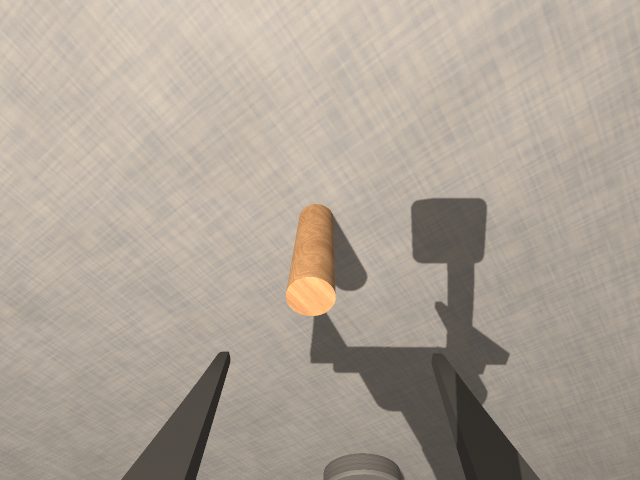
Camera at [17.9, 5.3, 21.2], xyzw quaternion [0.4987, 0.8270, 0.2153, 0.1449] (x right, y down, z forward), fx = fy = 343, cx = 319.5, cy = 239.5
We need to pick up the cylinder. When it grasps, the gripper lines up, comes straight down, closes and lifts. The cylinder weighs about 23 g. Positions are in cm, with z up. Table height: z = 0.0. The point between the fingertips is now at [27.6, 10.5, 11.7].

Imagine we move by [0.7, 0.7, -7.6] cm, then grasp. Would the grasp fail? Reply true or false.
true
